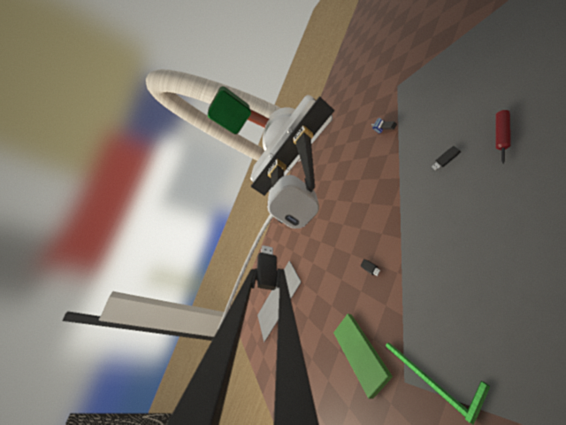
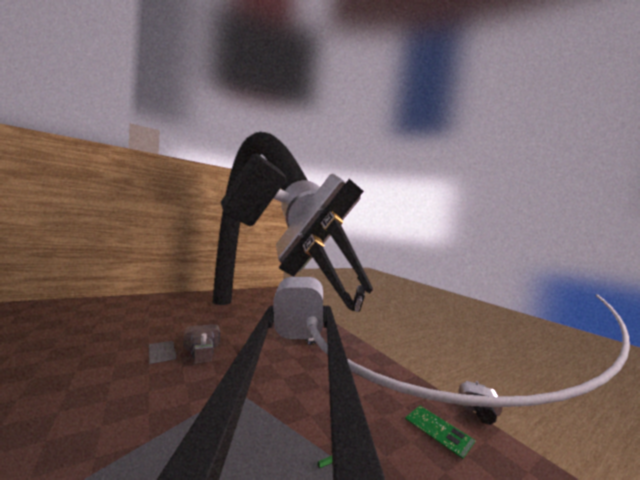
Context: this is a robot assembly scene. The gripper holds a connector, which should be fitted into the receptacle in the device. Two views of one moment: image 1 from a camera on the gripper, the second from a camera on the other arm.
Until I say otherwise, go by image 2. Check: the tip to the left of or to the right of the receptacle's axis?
right

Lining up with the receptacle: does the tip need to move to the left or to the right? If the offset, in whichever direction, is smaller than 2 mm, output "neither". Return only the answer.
left

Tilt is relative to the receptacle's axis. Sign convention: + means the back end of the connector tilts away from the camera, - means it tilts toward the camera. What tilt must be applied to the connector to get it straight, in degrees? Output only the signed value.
-11

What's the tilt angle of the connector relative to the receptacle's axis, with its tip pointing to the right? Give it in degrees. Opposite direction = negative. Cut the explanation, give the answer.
-9

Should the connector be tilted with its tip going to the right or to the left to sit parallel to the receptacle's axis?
right

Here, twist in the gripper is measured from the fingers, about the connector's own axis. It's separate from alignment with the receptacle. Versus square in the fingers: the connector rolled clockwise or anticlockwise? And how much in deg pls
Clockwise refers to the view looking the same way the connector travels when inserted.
24° clockwise

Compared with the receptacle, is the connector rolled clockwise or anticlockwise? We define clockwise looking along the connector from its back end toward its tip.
anticlockwise
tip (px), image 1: (267, 247)
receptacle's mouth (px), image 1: (292, 220)
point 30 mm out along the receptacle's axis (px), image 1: (294, 250)
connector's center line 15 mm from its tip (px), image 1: (267, 266)
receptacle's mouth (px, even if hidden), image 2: (313, 307)
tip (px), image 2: (358, 305)
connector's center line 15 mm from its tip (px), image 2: (358, 298)
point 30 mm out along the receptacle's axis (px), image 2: (314, 286)
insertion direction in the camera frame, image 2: [0.00, 0.23, -0.97]
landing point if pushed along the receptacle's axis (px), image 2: (358, 306)
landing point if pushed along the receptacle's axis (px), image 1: (267, 245)

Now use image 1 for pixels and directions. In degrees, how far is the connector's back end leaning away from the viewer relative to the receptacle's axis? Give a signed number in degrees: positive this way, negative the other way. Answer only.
14

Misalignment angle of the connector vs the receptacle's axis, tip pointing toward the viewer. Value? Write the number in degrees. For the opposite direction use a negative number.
14

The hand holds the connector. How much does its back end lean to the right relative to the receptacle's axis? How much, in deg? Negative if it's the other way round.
2

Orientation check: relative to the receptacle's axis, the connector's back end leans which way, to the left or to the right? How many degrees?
2° right
